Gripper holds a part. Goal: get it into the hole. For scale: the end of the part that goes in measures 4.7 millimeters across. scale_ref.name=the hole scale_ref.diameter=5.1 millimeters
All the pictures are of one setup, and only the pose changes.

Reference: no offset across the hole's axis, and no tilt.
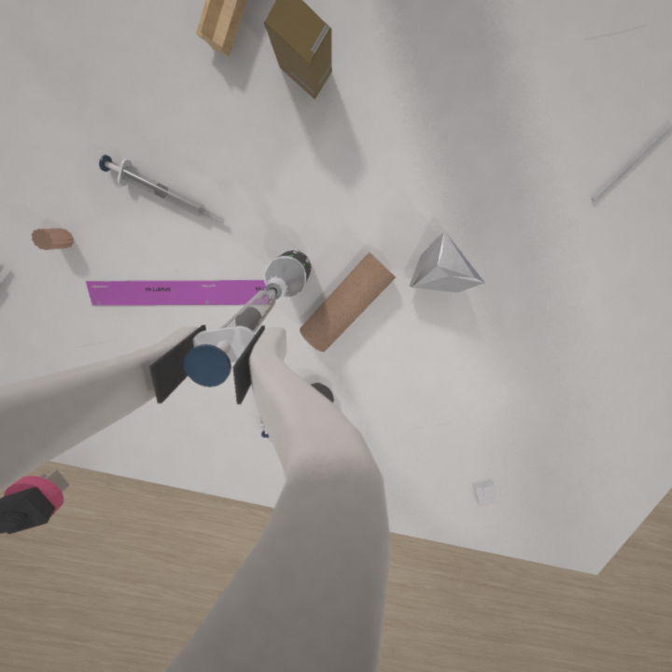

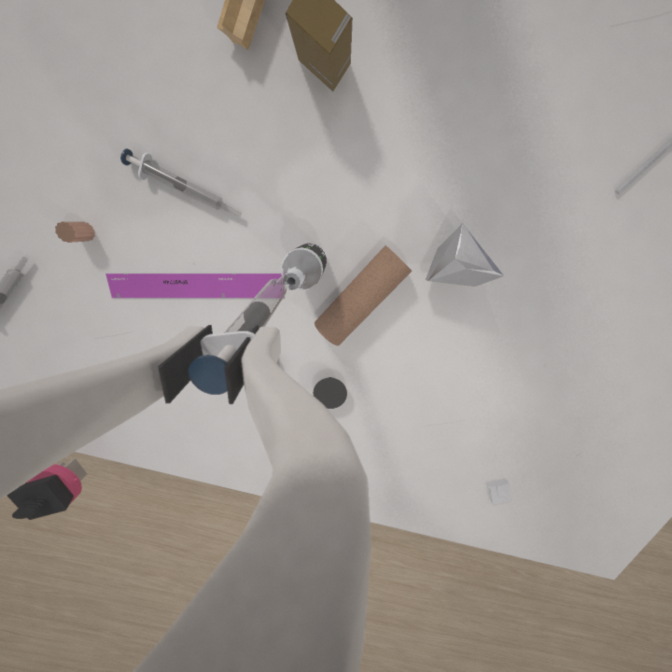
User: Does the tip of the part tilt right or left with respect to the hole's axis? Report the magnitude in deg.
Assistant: right, 2 degrees
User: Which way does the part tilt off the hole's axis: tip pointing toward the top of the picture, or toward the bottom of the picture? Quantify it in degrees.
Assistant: up, 7 degrees
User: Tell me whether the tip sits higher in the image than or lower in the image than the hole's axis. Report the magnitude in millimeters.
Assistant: higher, 3 mm
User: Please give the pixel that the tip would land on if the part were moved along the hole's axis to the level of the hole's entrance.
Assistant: (286, 276)

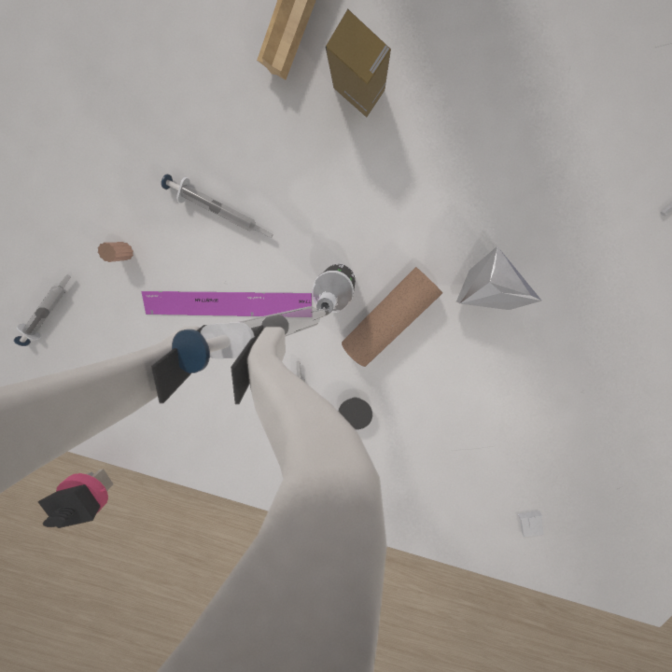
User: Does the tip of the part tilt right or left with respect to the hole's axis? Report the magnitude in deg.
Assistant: right, 17 degrees
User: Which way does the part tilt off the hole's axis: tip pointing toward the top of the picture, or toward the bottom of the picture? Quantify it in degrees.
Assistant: down, 6 degrees
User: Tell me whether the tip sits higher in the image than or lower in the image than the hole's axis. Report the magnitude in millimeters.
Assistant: lower, 2 mm
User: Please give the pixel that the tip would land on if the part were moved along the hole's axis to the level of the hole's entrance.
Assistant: (326, 310)

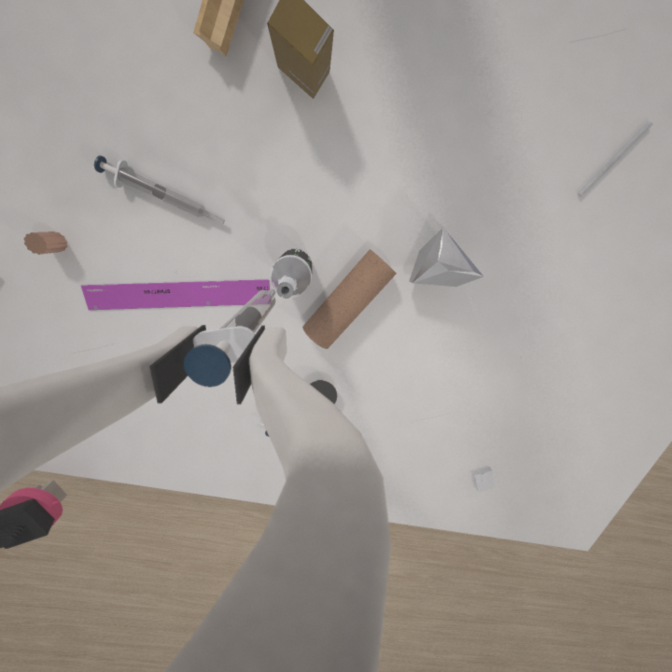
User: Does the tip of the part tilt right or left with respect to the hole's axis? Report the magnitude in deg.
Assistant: right, 3 degrees
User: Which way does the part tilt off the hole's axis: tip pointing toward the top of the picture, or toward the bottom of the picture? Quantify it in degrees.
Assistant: 0 degrees
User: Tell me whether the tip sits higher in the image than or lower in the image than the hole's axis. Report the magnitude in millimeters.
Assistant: 0 mm
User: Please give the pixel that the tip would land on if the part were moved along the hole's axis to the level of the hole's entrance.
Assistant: (273, 290)

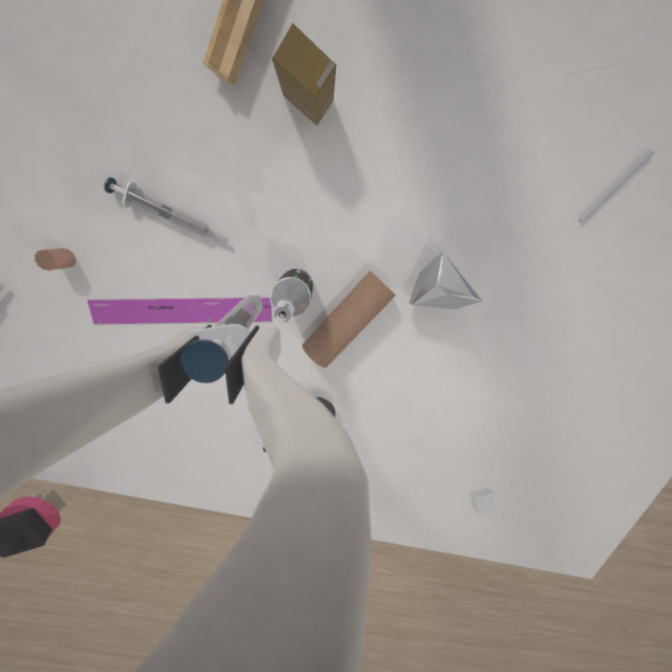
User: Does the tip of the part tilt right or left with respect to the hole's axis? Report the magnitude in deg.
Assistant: left, 3 degrees
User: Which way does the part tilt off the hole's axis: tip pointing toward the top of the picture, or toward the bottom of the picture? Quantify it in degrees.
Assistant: down, 2 degrees
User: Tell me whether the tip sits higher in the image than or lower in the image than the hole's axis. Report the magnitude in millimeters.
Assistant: higher, 11 mm
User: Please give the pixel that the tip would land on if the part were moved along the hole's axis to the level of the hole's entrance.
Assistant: (258, 297)

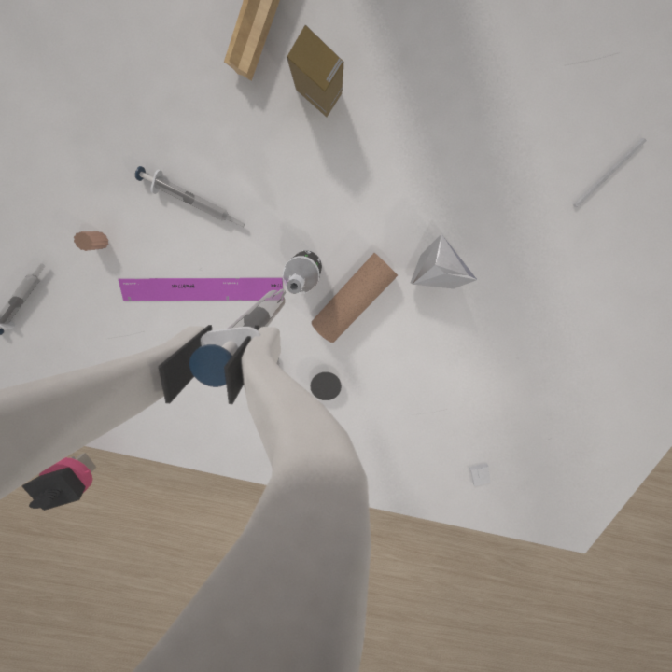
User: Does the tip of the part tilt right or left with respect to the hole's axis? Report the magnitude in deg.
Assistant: right, 3 degrees
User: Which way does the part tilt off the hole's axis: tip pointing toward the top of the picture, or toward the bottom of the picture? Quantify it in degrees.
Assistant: 0 degrees
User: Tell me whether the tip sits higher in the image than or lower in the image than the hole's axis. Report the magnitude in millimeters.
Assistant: higher, 3 mm
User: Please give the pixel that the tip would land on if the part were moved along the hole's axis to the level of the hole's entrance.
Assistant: (290, 281)

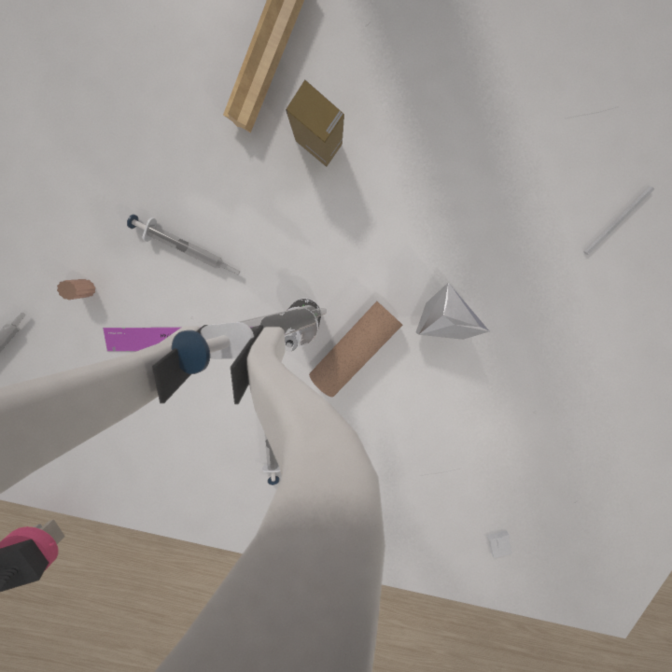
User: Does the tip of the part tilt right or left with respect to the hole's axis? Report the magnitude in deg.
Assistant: right, 21 degrees
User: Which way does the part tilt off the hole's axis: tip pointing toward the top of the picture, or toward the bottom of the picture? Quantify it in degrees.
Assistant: down, 2 degrees
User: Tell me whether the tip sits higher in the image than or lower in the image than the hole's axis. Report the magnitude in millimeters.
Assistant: higher, 21 mm
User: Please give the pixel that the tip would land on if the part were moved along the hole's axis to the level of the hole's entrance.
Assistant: (324, 309)

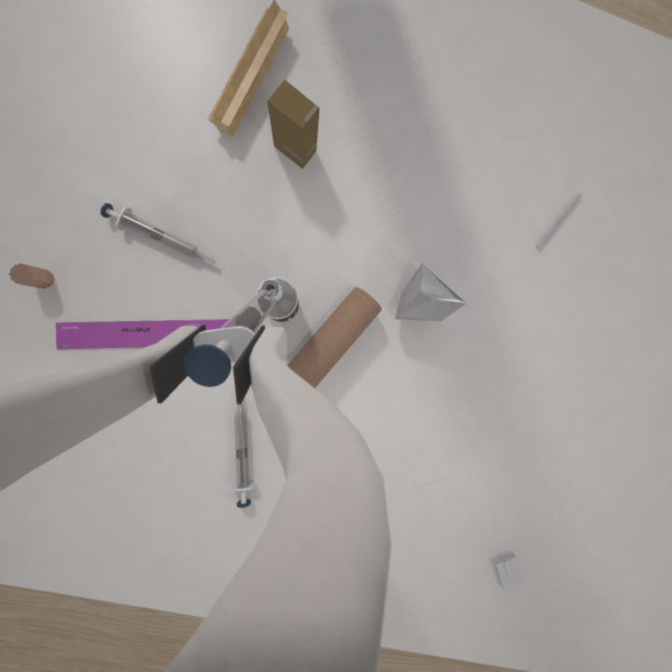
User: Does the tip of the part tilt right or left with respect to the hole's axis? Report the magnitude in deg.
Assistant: right, 5 degrees
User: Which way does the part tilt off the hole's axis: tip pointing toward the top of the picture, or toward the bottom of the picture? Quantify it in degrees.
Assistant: up, 20 degrees
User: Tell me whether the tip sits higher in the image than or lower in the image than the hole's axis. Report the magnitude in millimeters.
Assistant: lower, 2 mm
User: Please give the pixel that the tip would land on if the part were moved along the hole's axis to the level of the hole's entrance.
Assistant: (272, 292)
